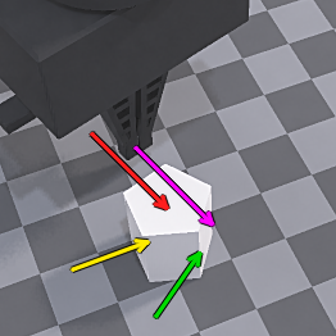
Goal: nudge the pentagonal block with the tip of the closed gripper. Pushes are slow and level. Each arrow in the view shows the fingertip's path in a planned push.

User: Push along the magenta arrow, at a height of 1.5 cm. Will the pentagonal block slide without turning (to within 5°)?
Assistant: No.
